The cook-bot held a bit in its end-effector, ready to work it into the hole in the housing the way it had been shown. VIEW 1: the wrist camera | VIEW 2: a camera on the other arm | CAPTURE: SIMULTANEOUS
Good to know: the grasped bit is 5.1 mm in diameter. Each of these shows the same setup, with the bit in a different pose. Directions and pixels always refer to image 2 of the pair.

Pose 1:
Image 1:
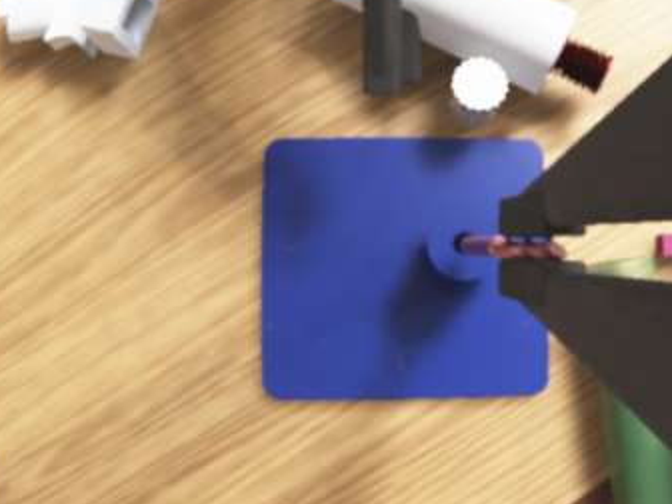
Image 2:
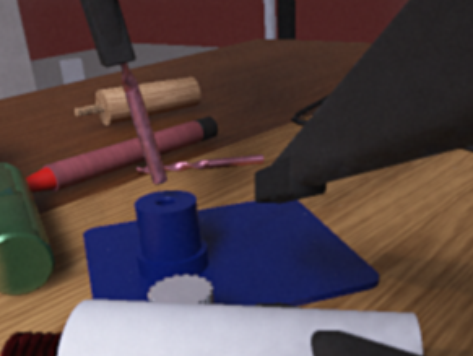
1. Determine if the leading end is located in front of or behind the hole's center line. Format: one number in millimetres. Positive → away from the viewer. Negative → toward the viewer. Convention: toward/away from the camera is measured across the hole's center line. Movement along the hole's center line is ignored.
1.2

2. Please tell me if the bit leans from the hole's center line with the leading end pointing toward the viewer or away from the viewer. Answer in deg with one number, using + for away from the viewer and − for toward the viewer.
-5

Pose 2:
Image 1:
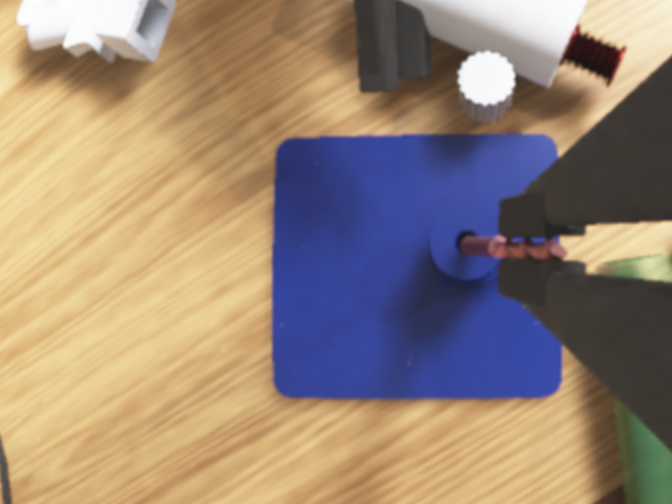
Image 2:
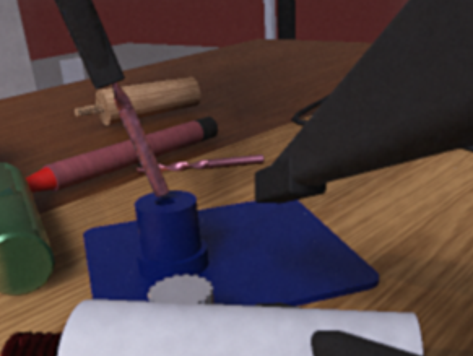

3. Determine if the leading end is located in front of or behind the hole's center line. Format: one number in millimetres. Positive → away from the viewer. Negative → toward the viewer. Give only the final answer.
1.1

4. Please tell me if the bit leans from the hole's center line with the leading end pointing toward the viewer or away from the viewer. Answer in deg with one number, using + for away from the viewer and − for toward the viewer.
-4

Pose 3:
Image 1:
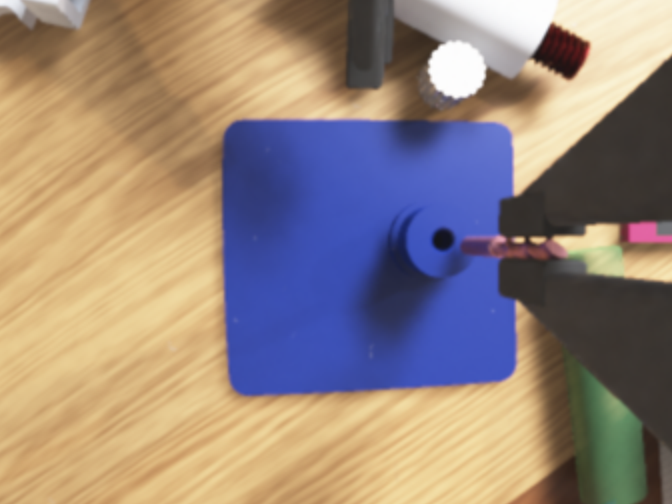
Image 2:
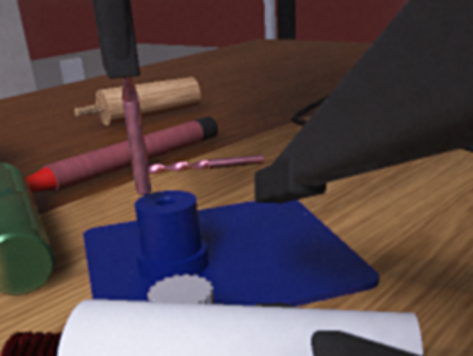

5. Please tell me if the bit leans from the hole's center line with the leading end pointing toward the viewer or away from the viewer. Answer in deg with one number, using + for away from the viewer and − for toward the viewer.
0

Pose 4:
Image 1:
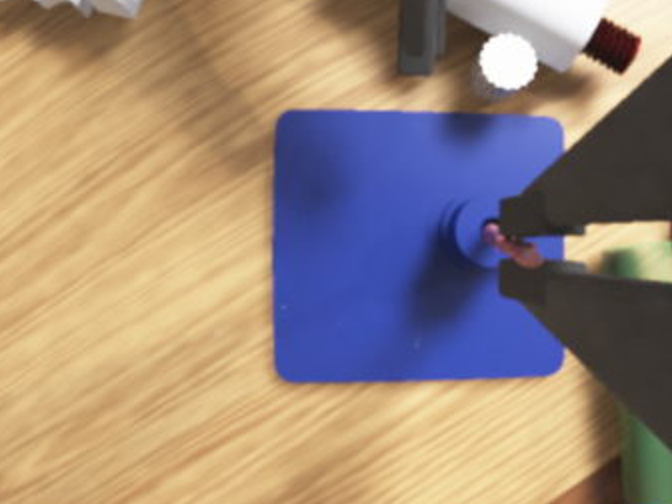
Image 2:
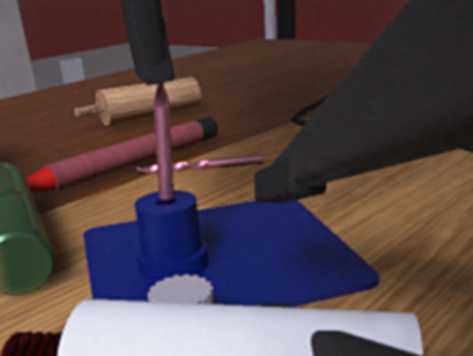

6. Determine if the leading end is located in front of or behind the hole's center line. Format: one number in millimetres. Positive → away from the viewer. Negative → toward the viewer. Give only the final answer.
1.2

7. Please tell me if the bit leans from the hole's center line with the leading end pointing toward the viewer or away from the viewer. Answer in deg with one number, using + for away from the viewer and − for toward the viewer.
-6

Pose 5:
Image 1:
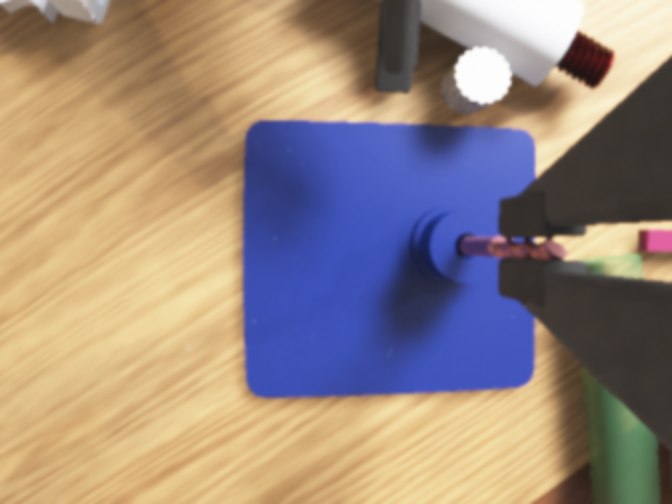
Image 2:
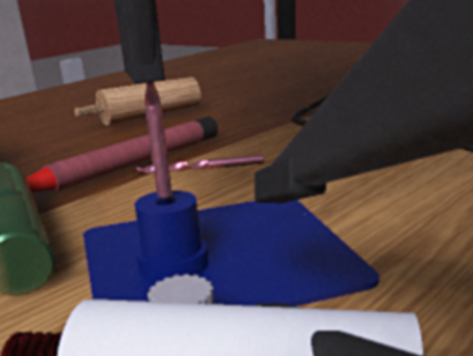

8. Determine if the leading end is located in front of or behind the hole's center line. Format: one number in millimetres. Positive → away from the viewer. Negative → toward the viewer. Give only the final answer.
0.0

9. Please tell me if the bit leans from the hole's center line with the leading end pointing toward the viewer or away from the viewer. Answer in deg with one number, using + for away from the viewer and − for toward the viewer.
0
